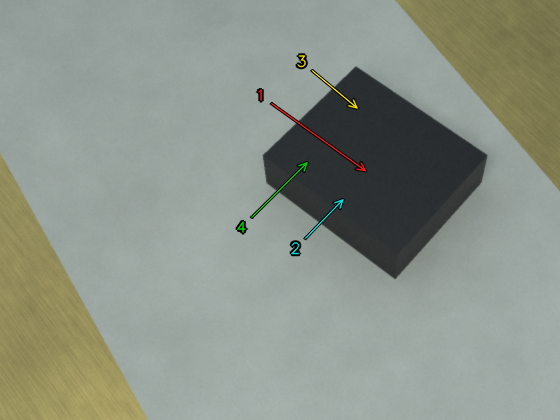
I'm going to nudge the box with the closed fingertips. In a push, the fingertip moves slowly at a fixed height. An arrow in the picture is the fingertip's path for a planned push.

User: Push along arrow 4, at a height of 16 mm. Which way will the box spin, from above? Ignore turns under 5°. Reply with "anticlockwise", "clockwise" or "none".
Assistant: clockwise
